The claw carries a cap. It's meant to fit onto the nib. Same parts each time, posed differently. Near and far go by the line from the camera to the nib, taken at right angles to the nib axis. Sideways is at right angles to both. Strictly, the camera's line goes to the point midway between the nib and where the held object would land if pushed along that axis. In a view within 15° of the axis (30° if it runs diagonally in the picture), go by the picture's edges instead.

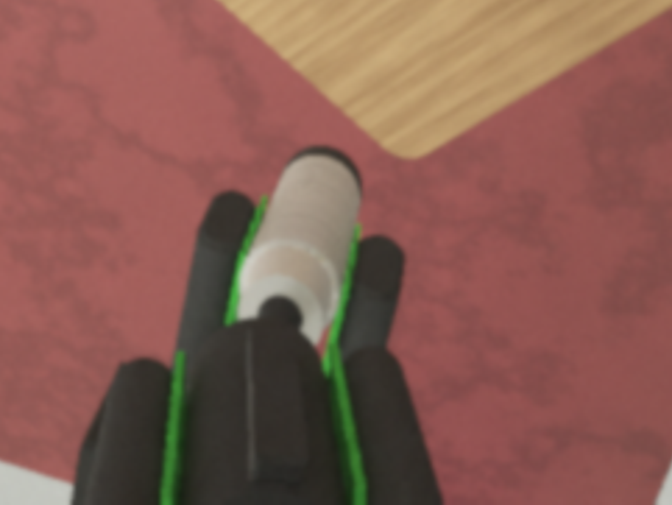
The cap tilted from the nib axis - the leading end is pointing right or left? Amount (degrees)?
left, 11°
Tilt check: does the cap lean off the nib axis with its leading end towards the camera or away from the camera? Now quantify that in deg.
away, 4°
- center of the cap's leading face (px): x=257, y=384
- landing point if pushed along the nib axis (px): x=270, y=343

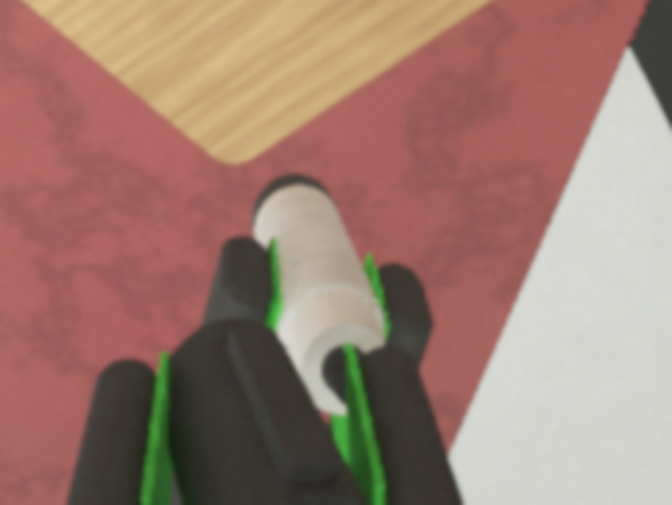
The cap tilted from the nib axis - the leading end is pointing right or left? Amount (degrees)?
left, 9°
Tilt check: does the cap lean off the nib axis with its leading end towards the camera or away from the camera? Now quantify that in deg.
towards, 3°
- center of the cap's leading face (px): x=225, y=385
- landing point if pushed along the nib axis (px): x=224, y=378

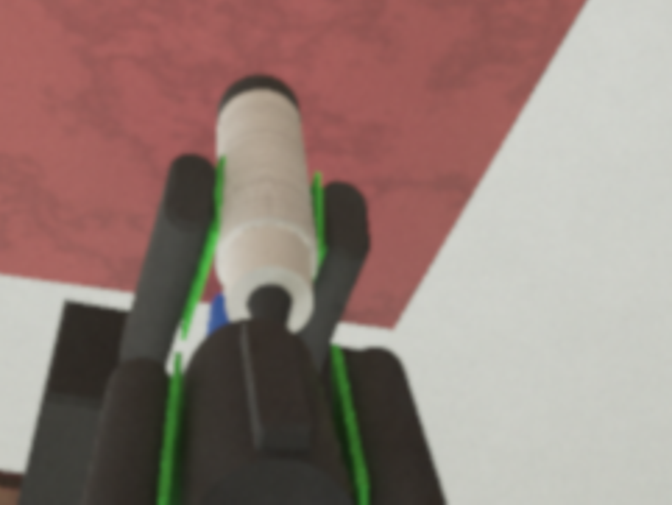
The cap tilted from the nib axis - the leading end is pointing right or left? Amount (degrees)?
left, 3°
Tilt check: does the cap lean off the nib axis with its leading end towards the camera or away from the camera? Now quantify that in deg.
away, 19°
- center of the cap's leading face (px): x=250, y=388
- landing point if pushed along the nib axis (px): x=248, y=333

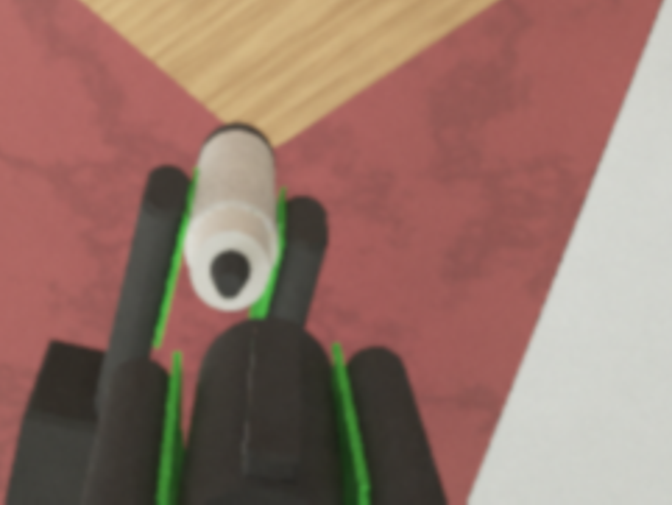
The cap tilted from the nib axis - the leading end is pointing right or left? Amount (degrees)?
right, 2°
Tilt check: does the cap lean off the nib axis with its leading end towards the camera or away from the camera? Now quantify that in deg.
0°
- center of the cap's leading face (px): x=266, y=384
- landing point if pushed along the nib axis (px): x=264, y=292

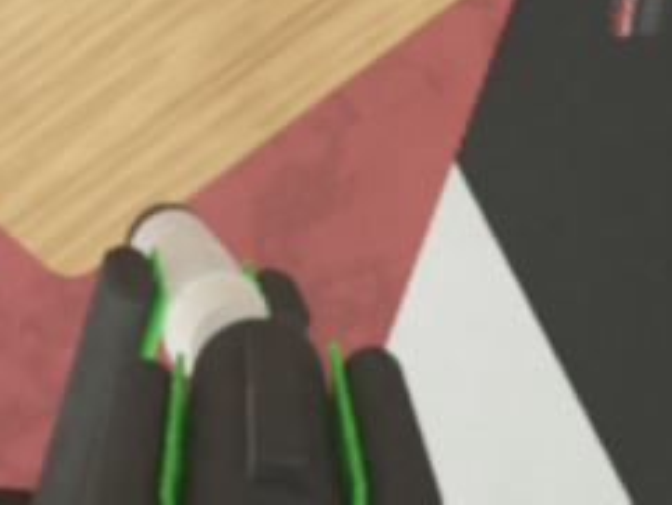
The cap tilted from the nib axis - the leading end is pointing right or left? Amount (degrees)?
right, 14°
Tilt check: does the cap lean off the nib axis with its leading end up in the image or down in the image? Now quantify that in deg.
up, 8°
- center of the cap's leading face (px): x=257, y=384
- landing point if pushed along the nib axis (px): x=242, y=361

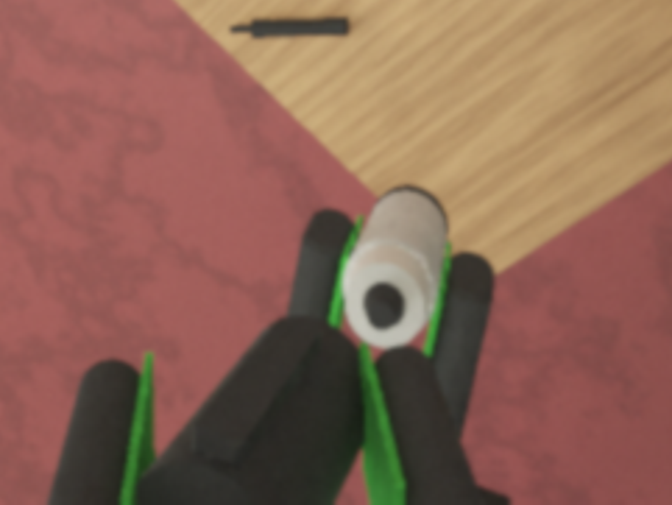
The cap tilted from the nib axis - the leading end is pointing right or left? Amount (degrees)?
right, 6°
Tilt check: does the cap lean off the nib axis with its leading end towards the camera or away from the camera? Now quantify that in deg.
towards, 10°
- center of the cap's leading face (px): x=310, y=385
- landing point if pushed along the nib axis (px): x=339, y=320

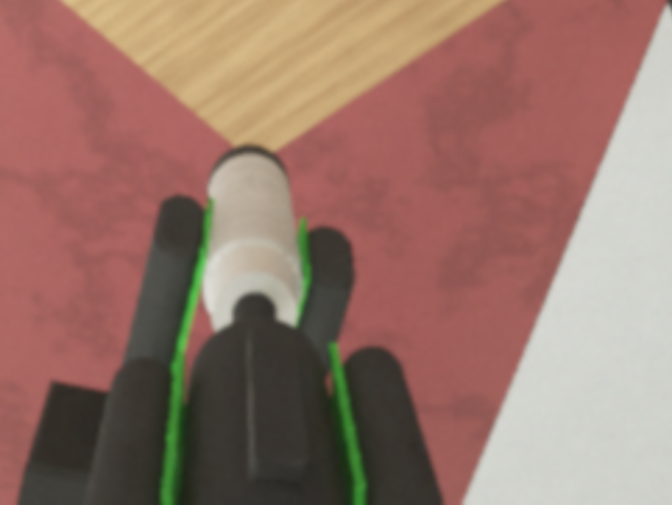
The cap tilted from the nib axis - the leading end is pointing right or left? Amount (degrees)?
0°
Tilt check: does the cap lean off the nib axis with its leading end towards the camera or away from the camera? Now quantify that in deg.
0°
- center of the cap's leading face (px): x=257, y=384
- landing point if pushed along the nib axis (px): x=255, y=334

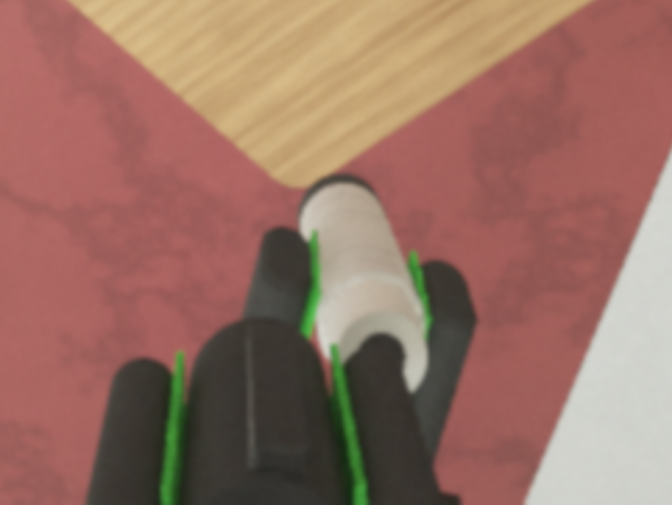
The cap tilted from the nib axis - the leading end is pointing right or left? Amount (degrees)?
0°
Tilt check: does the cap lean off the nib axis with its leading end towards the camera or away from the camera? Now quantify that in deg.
0°
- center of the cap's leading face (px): x=257, y=386
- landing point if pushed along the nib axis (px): x=257, y=385
